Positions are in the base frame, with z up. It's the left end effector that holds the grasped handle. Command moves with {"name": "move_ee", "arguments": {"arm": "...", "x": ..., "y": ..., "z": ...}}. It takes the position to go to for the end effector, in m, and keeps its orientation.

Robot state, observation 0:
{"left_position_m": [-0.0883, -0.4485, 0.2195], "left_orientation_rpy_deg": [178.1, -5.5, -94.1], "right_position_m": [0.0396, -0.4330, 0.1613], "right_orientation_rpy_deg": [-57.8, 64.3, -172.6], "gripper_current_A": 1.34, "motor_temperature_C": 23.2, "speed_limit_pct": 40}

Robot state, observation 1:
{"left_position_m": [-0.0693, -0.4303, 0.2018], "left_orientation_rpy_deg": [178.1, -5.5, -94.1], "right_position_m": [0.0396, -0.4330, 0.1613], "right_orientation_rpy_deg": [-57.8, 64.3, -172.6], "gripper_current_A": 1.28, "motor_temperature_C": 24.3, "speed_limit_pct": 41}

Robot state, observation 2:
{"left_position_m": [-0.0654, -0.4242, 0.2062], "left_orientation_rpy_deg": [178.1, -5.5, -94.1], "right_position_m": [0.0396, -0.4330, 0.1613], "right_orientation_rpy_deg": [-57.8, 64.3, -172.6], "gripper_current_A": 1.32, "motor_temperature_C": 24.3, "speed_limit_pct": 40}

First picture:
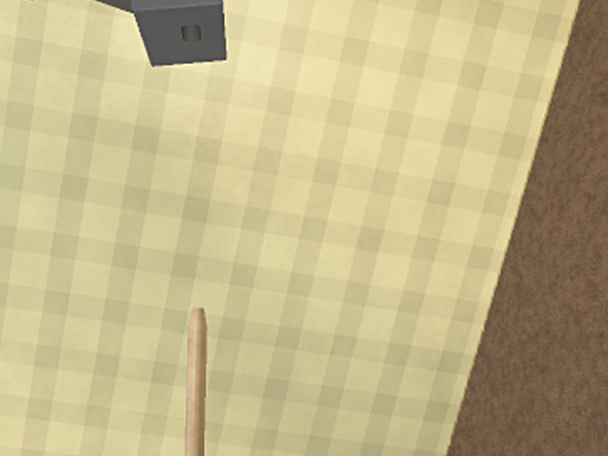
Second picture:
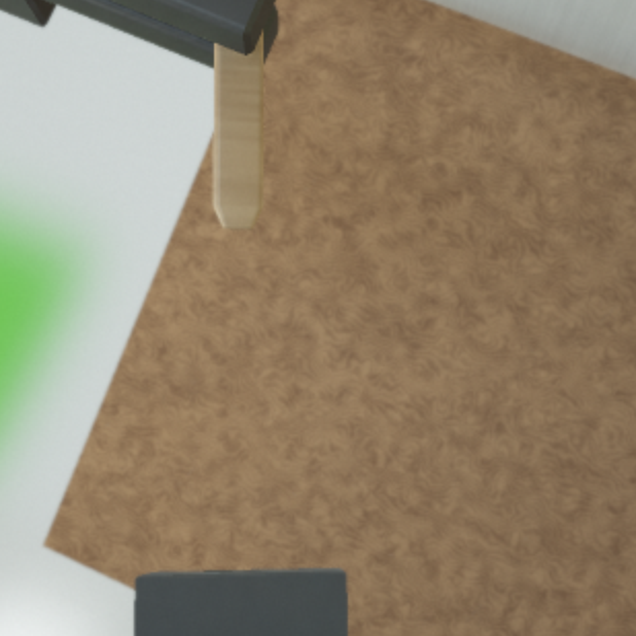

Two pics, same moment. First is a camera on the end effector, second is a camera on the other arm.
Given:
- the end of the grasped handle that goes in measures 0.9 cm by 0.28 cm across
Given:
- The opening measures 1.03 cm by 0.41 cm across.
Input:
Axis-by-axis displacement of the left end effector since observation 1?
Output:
[0.0039, 0.0061, 0.0044]
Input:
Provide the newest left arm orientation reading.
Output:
[178.1, -5.5, -94.1]
